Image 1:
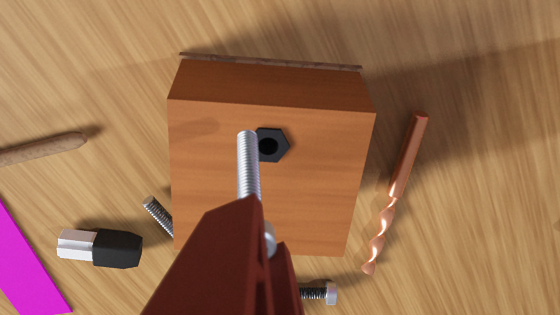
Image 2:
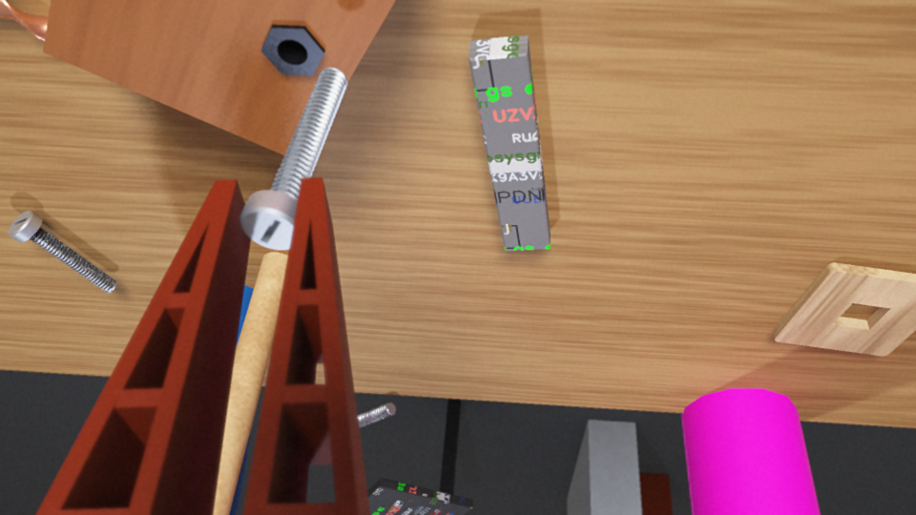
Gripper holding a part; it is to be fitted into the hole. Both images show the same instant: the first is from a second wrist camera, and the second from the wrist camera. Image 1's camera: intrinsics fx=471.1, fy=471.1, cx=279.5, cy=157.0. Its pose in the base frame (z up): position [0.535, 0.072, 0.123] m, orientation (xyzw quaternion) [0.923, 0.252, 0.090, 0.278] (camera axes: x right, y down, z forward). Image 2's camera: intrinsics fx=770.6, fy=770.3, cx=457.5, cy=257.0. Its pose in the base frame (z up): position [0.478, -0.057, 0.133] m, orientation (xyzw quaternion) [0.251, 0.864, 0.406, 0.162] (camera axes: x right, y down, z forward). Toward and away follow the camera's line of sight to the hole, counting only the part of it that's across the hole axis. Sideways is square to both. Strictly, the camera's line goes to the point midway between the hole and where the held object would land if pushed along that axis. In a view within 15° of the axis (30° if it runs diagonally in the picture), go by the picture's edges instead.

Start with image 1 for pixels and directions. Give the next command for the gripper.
Tilt the part's back end 3° to the left and 4° toward the viewer, pivoting on its tip. Move the part 6 mm to the right and 9 mm away from the viewer. Then guide it straight in.
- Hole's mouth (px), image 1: [268, 146]
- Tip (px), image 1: [247, 137]
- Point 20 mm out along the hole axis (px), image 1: [268, 184]
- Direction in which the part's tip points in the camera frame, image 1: [-0.07, -0.62, 0.78]
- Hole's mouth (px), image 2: [292, 52]
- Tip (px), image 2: [334, 78]
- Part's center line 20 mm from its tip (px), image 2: [306, 144]
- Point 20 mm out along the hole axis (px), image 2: [271, 113]
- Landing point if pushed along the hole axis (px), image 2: [341, 49]
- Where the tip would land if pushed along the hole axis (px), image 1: [248, 120]
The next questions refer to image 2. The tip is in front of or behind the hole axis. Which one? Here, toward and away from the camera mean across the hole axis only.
In front
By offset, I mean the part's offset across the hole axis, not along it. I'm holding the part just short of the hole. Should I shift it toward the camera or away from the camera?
I should shift it away from the camera.
